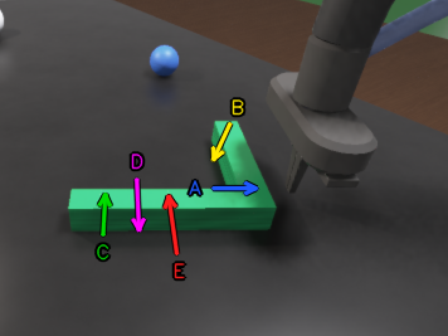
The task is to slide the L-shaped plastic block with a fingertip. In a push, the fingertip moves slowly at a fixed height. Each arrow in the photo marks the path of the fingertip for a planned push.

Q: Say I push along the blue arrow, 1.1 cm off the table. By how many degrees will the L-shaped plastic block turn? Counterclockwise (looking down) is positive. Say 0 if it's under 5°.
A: 0
